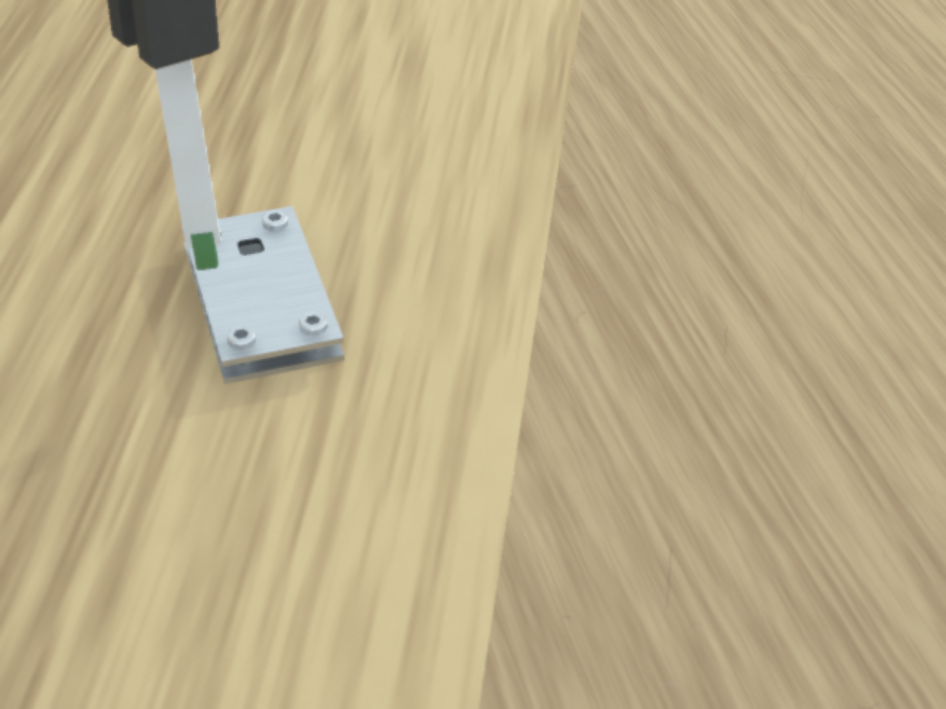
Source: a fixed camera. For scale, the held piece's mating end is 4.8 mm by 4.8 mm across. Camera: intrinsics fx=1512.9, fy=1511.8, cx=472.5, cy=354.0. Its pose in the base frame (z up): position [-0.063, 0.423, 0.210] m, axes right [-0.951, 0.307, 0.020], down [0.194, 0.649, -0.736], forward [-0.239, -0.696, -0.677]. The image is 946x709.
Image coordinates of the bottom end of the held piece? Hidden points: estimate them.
(207, 265)

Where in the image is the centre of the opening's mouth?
(250, 246)

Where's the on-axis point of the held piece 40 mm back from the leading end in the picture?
(177, 87)

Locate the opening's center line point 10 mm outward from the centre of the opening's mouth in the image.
(247, 212)

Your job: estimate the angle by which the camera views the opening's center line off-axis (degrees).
52 degrees

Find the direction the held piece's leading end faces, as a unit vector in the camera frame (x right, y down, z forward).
[0.07, 0.88, 0.47]

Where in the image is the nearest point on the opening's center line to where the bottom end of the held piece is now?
(245, 193)

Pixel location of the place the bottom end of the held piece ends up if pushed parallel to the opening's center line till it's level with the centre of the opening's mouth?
(214, 319)

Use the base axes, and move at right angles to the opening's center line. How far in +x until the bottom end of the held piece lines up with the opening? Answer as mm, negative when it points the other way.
-13

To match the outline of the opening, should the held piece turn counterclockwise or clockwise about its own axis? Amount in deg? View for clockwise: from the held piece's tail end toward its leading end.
Can't tell exactly from this view: probably between 0 degrees and 28 degrees counterclockwise. I'd look again from closer, or from another side.

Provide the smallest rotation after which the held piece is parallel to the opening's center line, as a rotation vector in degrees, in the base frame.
[-15, -1, 0]

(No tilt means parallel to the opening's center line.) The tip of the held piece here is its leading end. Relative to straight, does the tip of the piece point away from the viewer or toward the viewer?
toward

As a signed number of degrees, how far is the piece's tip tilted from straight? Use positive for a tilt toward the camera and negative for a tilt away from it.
+15°

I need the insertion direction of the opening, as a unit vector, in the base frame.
[0.00, 0.00, -1.00]

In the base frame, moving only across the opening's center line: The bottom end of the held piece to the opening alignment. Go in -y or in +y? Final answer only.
-y

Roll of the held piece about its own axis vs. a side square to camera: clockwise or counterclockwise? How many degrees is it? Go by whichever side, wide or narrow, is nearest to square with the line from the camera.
Can't tell exactly from this view: probably between 8 degrees clockwise and 19 degrees counterclockwise. A closer look or another angle would help.

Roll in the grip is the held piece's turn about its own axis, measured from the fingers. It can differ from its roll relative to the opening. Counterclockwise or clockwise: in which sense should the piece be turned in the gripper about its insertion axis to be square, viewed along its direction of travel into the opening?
Counterclockwise

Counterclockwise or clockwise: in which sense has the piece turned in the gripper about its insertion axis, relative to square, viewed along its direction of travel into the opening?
Clockwise

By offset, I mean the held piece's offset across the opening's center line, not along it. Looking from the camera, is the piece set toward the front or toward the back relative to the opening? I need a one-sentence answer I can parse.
It is set toward the front.

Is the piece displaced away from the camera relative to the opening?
No
